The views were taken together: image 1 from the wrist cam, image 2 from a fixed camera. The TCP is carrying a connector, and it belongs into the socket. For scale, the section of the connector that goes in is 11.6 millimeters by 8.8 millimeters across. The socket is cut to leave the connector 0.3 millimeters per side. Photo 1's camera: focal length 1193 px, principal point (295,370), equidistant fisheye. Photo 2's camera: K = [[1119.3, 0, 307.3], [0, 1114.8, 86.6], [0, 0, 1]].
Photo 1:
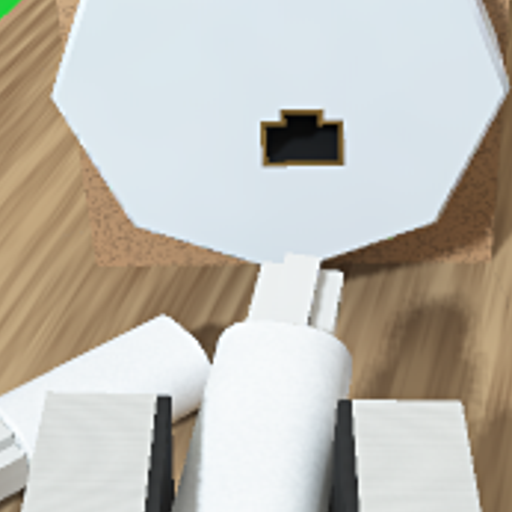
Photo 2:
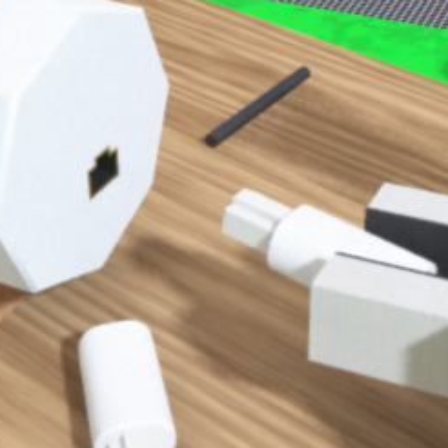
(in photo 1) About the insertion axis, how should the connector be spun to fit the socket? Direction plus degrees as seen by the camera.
CCW 4°
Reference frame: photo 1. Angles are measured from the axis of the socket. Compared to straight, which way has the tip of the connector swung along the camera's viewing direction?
Toward the camera
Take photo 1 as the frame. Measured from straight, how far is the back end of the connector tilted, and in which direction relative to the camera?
6°, away from the camera
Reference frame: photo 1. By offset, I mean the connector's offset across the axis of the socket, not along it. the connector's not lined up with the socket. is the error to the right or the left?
to the right
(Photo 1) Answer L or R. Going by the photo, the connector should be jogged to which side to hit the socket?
L
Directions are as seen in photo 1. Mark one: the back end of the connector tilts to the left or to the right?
left
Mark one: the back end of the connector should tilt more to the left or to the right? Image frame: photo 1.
right
